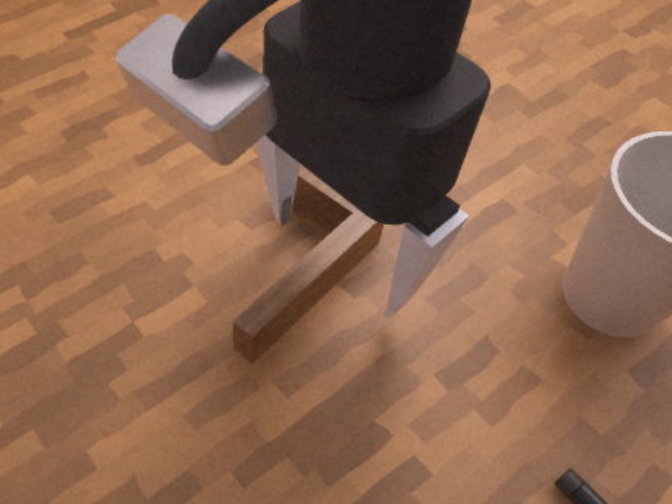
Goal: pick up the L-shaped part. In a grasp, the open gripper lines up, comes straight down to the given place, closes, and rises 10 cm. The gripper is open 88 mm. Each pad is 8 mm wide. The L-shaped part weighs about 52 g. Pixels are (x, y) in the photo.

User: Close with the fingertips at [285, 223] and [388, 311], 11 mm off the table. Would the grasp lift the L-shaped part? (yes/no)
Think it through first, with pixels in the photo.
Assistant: Way in: clear.
The fingers overlap it by 22 mm from their tips.
Width at the pads: 14 mm
Once gripped, the pads press on it head-on.
Weight: about 52 g
Center of mass: [315, 250], 13 mm horizontally from the middle of where it's gripped
The pads can hold that.
Answer: yes
